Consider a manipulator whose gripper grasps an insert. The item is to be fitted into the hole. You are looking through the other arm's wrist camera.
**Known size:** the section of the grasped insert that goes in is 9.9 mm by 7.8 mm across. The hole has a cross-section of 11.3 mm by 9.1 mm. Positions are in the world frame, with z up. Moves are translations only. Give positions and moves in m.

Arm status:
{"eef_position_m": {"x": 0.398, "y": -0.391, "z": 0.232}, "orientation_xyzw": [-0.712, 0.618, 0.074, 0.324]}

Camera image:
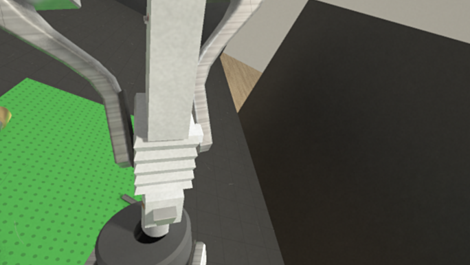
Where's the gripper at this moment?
{"x": 0.398, "y": -0.391, "z": 0.232}
